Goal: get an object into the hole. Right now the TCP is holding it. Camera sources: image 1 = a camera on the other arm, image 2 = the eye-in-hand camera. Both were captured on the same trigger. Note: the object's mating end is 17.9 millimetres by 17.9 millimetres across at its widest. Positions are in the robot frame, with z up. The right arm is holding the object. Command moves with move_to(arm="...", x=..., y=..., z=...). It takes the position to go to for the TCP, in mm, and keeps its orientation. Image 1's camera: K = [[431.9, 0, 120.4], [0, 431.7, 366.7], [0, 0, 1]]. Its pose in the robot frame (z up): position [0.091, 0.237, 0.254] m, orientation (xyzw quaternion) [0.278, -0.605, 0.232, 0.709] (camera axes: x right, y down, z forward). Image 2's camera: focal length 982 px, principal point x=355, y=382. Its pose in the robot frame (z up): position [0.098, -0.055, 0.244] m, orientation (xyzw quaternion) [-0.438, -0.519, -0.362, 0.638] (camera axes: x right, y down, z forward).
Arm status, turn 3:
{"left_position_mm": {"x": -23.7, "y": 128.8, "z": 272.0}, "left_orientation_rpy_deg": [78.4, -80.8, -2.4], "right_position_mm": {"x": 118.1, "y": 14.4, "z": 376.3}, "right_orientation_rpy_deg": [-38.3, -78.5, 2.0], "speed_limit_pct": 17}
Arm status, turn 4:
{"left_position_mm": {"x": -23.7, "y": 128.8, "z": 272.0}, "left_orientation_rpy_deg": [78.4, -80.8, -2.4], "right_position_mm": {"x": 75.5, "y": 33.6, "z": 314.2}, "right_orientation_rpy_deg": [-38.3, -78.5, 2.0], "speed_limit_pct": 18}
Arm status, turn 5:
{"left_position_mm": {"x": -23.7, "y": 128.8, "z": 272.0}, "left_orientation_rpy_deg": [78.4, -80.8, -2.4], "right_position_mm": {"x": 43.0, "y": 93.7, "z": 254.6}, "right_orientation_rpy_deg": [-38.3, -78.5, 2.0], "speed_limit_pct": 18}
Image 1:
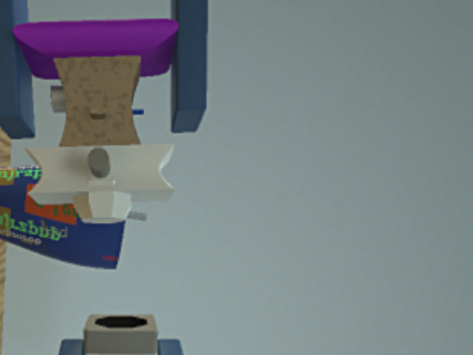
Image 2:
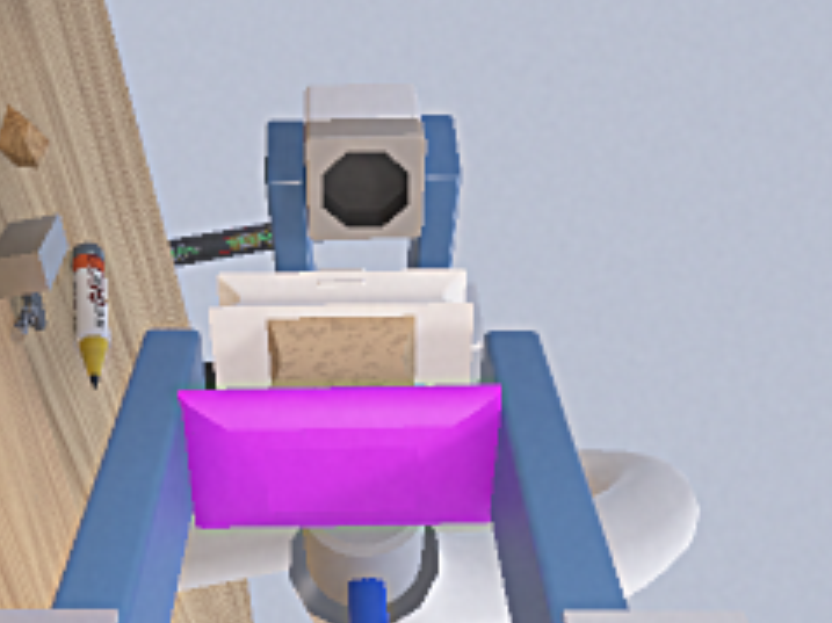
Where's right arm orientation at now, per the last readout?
[-38.3, -78.5, 2.0]

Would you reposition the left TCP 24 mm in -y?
move_to(arm="left", x=-23.7, y=104.8, z=272.0)

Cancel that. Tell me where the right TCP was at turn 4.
{"x": 75.5, "y": 33.6, "z": 314.2}
